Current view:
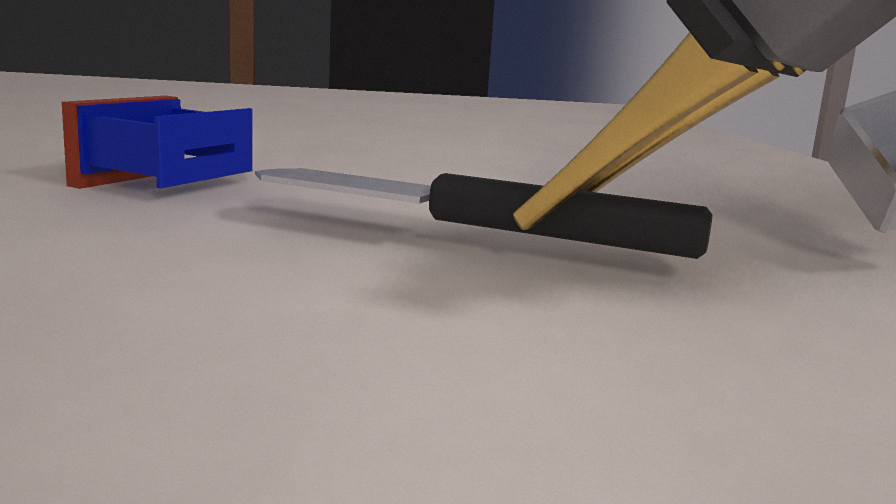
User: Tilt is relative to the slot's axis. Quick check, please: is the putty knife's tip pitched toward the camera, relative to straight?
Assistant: Yes
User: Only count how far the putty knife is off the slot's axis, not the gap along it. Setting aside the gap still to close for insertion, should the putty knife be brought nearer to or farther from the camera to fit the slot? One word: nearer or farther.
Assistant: farther
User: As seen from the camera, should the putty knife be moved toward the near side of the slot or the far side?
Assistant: far
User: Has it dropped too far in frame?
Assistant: Yes
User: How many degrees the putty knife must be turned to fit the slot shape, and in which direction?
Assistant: 3° counterclockwise
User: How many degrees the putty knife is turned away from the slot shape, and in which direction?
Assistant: 3° clockwise
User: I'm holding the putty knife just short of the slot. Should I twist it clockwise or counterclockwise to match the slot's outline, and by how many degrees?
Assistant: Counterclockwise, 3 degrees.
